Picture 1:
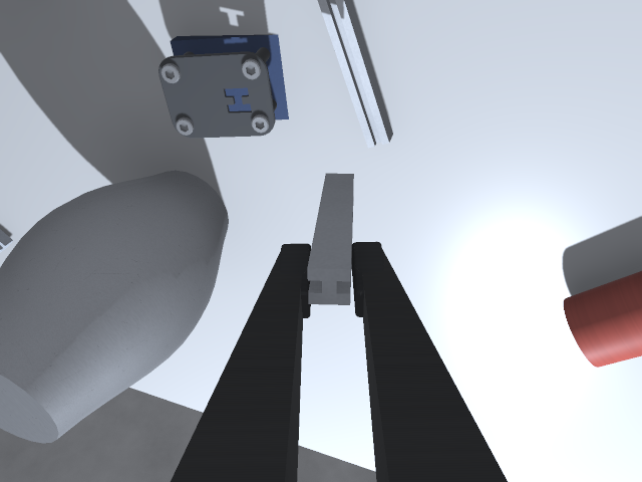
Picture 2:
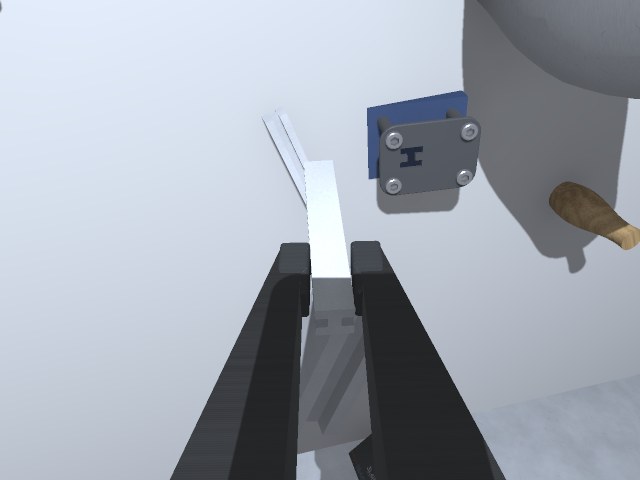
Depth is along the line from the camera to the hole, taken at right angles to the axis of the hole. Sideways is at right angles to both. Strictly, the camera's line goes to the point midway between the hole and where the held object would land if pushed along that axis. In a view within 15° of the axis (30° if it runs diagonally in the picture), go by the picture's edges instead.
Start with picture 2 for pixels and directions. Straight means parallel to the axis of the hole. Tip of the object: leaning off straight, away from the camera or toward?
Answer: Toward

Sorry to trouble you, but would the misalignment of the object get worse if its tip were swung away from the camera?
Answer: No

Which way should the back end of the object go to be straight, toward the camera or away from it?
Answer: Toward the camera, by 7°.

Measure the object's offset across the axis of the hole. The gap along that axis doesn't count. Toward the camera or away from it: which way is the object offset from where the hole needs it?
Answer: Toward

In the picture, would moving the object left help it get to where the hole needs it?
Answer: No

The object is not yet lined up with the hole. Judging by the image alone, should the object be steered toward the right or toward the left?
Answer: Toward the right

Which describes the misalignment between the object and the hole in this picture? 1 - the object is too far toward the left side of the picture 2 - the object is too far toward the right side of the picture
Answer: 1

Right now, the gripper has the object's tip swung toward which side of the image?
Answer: Right
